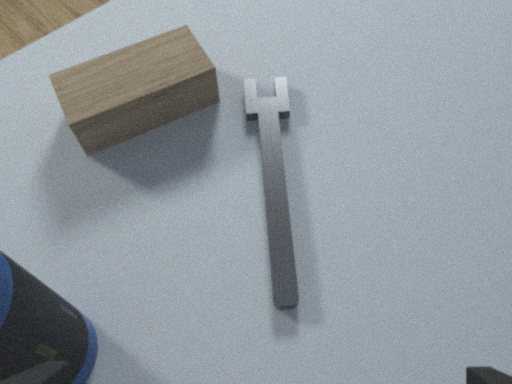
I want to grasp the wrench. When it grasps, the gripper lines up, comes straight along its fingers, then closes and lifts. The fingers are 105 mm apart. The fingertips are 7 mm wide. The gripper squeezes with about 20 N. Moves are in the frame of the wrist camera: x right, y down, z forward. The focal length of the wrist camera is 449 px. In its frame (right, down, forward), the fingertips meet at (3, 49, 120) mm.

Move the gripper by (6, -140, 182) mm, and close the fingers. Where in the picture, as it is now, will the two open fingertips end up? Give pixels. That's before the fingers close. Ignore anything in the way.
(191, 56) and (347, 56)

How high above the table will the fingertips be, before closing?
38 mm

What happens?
The fingers miss it, and close on air.
